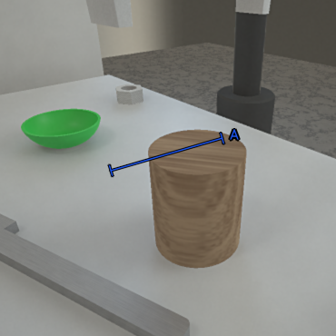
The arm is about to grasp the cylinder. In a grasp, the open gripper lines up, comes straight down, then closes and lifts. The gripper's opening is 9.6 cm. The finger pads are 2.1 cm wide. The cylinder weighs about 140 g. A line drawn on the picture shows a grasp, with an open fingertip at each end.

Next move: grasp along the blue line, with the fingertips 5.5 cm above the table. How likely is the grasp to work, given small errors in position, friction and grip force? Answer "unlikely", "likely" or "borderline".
unlikely
